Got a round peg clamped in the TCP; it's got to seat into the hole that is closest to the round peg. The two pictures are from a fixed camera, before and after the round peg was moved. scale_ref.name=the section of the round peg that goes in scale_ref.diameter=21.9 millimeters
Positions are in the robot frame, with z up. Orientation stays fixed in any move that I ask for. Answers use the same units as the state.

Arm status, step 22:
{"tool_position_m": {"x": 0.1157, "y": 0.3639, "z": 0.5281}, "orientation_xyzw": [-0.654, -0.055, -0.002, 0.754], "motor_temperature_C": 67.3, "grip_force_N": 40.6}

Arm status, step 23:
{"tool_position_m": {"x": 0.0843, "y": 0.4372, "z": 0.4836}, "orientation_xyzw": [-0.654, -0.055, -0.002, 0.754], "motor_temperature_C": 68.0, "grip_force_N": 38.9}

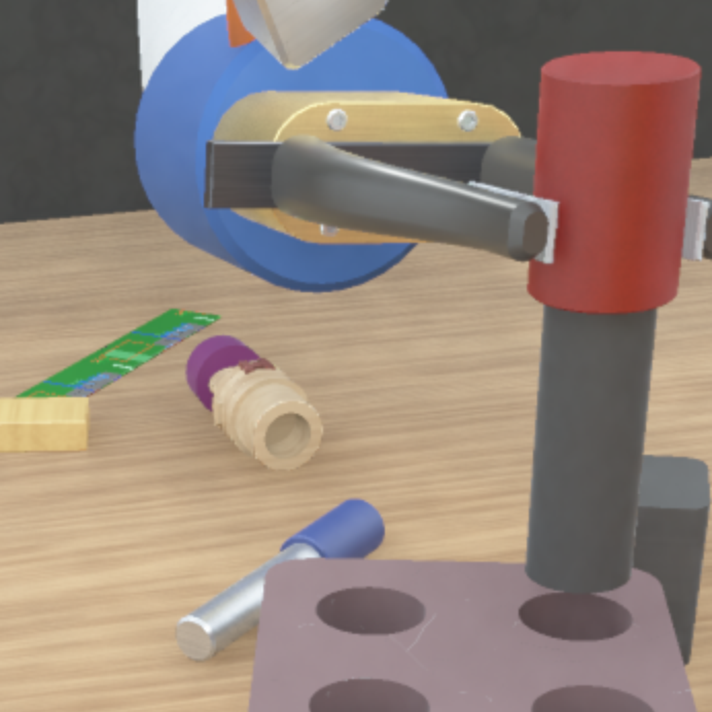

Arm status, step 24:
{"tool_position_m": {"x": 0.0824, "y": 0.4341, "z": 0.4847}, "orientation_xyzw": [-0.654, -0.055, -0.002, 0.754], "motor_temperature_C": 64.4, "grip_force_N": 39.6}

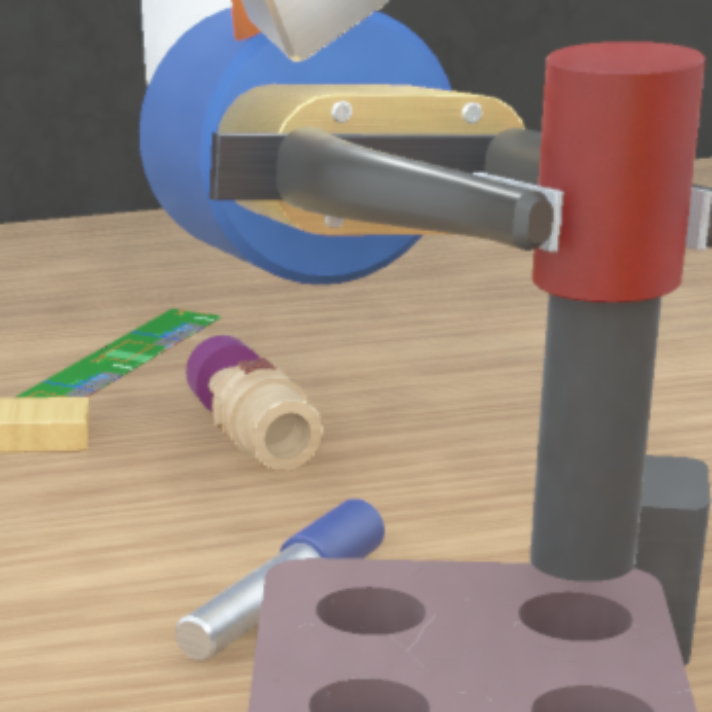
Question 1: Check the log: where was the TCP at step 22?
{"x": 0.1157, "y": 0.3639, "z": 0.5281}
